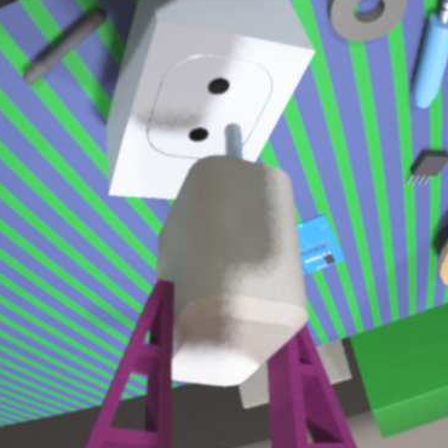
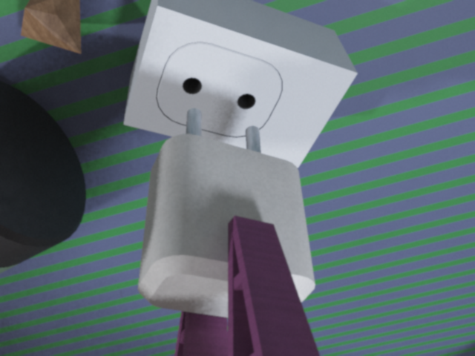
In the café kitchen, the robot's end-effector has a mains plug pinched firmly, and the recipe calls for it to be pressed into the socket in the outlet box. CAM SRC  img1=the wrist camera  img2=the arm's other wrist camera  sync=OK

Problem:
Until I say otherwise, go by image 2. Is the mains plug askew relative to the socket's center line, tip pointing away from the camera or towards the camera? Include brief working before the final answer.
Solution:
If it were straight, the mains plug would be seen about 36° from end-on
It's seen about 45° from end-on
Its back end leans 45 - 36 = 9° away from the camera, so its tip points towards the camera
=> Towards
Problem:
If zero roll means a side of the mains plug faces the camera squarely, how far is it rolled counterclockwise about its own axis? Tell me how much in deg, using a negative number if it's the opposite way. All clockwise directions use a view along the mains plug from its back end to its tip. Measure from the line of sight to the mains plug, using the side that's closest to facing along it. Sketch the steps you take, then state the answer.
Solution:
Across its tip, its midline runs from (187, 110) to (258, 131)
Square to the camera, that would run from (185, 121) to (262, 120)
So it's rolled about 24° clockwise
=> -24
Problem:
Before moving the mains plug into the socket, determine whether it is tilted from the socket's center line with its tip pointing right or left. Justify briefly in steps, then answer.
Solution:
Tip at (224, 121)
50 mm back along its center line: (226, 271)
If it were straight, that would be at (239, 253)
The difference has a component of 15.7 px left
At about 4.35 px/mm, that's 15.7 / 4.35 = 3.6 mm
Its back end leans asin(3.6 / 50) = 4° that way, so its tip points right
=> Right
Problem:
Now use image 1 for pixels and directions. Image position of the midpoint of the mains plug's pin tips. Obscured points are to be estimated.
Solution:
(219, 152)
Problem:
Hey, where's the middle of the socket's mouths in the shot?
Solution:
(208, 111)
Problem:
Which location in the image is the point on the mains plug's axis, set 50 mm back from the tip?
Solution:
(223, 324)
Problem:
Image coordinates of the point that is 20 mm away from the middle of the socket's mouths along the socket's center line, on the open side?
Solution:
(220, 164)
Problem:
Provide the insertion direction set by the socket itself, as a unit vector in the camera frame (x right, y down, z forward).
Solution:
[-0.19, -0.81, 0.56]
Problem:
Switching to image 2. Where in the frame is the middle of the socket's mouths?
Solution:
(219, 93)
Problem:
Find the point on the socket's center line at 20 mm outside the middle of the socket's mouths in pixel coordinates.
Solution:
(224, 130)
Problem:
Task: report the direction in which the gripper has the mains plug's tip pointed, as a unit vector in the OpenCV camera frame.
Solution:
[-0.03, -0.79, 0.62]
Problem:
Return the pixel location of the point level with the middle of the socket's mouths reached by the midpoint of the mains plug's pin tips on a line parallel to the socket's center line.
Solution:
(220, 92)
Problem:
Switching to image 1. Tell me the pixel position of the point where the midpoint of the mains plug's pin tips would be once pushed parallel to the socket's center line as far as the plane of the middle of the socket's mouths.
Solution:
(210, 111)
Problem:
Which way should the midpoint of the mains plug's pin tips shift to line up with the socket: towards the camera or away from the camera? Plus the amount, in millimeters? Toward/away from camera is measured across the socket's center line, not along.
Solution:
Towards, 0.3 mm
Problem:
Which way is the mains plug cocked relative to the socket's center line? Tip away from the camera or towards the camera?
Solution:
Away
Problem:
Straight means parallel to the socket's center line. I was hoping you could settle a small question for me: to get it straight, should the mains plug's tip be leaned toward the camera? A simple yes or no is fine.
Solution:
Yes
